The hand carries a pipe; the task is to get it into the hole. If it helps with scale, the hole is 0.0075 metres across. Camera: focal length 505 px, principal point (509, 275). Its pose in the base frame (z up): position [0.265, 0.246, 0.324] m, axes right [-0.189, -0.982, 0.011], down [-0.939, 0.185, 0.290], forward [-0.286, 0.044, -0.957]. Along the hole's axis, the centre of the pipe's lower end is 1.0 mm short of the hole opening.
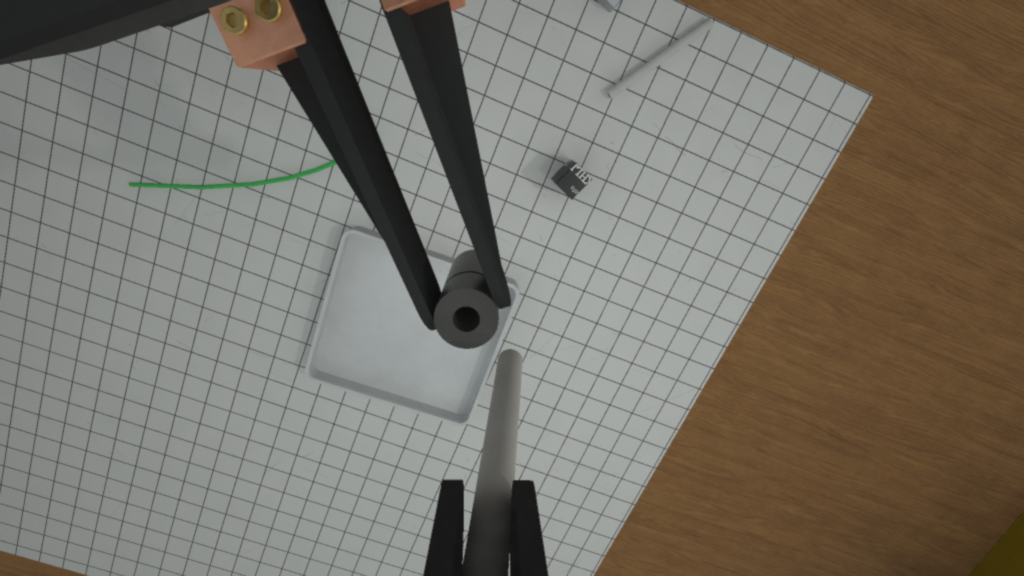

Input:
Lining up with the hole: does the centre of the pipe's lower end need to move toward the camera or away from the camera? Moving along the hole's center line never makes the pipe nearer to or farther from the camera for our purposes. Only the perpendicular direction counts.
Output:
toward

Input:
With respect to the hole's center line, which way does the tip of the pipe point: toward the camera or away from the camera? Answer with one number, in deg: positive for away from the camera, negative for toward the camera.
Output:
-1

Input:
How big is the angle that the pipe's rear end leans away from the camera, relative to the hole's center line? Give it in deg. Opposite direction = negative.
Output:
1

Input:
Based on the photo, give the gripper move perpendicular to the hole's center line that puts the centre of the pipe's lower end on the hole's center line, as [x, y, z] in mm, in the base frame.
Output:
[14.0, 9.6, 0.0]

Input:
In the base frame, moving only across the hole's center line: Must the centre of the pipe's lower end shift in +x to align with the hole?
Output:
yes

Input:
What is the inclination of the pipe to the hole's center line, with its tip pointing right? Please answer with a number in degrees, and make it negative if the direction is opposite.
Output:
4
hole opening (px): (466, 319)
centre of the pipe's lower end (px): (510, 360)
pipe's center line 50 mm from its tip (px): (495, 483)
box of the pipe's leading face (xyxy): [498, 349, 522, 371]
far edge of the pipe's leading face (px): (509, 371)
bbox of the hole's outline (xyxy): [452, 306, 480, 331]
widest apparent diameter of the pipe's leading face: 25 px
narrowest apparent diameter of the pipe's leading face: 22 px
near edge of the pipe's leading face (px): (511, 349)
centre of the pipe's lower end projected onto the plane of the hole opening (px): (510, 358)
